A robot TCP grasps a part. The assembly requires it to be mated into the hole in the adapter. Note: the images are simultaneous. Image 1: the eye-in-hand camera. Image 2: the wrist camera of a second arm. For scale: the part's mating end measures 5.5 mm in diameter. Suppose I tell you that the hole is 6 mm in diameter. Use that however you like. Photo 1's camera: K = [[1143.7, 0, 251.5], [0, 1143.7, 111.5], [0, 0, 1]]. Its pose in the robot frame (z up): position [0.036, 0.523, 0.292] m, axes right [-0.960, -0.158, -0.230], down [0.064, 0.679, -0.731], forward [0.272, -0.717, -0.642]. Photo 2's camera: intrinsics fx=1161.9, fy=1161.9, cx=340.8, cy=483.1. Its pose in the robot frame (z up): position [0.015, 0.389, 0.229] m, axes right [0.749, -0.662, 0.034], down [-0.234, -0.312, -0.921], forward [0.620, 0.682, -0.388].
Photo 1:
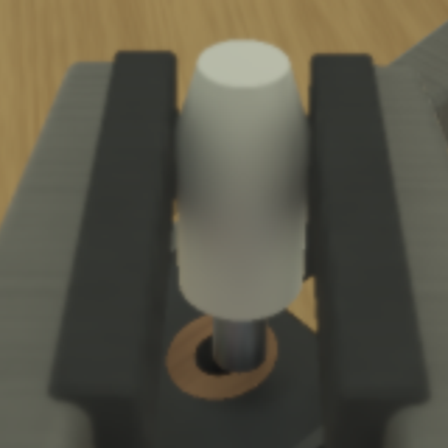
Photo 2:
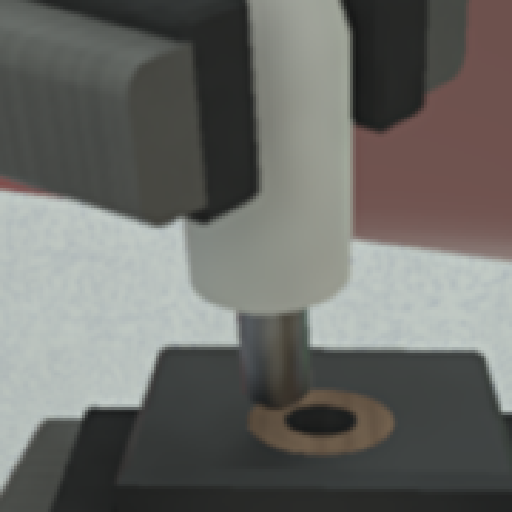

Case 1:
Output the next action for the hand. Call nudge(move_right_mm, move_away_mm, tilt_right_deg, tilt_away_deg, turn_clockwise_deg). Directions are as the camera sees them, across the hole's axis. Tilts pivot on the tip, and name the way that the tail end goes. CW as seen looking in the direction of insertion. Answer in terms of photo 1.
nudge(-1.7, 3.1, -9, -3, 0)
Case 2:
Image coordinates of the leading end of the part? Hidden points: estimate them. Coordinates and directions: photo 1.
[239, 358]
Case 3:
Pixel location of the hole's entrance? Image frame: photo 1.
[222, 353]
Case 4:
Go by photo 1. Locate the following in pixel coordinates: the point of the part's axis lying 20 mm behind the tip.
[241, 203]
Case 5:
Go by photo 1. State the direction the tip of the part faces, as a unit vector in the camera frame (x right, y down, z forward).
[-0.01, 0.84, 0.55]
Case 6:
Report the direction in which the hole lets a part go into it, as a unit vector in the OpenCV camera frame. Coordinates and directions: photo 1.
[0.14, 0.78, 0.61]
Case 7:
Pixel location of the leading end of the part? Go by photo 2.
[277, 395]
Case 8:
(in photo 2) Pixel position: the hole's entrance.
[320, 420]
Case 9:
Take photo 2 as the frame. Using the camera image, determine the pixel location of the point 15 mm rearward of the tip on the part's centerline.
[267, 222]
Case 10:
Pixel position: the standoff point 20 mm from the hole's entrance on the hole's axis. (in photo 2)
[324, 171]
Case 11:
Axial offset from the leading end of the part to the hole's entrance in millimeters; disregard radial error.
2 mm
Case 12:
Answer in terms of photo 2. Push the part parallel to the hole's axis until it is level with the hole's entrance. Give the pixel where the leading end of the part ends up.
[277, 419]
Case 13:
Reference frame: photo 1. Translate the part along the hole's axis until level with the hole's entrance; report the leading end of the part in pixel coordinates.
[242, 372]
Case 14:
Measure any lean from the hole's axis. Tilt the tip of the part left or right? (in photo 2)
Left
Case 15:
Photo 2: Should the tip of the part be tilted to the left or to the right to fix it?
The tip should be tilted to the left.
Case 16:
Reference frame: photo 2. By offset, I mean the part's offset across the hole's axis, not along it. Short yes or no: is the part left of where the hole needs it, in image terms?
Yes
